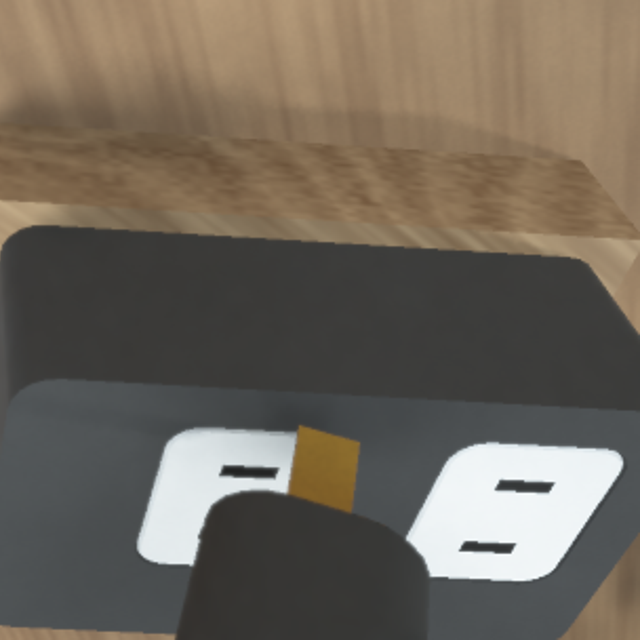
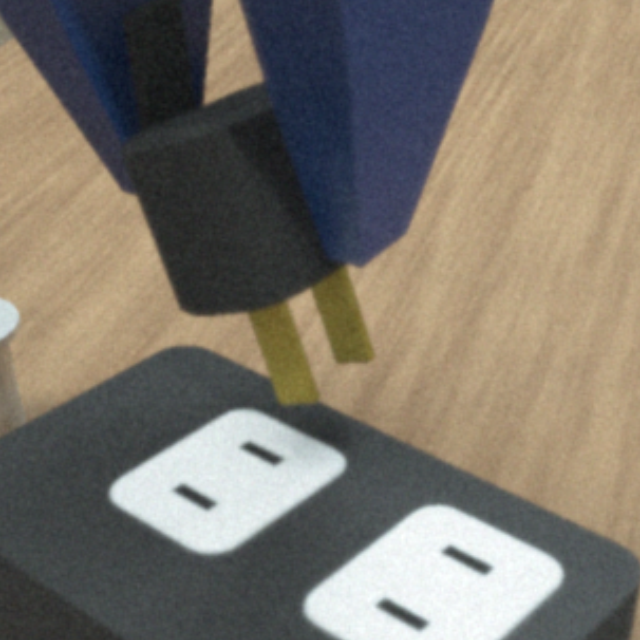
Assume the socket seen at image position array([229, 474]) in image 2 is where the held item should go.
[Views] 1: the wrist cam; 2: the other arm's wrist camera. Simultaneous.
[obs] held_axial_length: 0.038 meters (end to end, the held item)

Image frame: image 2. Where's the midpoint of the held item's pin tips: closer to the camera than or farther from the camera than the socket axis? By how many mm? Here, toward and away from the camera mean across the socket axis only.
Farther, 9.3 mm

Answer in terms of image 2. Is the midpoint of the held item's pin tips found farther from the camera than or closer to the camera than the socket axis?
Farther

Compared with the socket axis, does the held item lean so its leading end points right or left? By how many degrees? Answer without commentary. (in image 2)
Right, 16 degrees

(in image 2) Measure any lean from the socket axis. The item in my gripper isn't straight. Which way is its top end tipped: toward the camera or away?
Away from the camera.

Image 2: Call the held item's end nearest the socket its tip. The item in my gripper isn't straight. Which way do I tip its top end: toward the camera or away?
Toward the camera.

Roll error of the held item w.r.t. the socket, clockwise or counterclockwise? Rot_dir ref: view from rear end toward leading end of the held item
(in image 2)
Counterclockwise
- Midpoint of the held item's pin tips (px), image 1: (317, 473)
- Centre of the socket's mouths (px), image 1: (237, 504)
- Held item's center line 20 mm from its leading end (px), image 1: (293, 629)
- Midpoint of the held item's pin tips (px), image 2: (329, 381)
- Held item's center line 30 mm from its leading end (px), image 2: (255, 166)
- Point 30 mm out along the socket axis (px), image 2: (211, 272)
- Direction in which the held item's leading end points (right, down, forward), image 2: [0.31, 0.86, 0.41]
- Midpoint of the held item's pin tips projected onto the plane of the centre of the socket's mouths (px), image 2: (330, 429)
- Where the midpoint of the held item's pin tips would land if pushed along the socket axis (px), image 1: (298, 418)
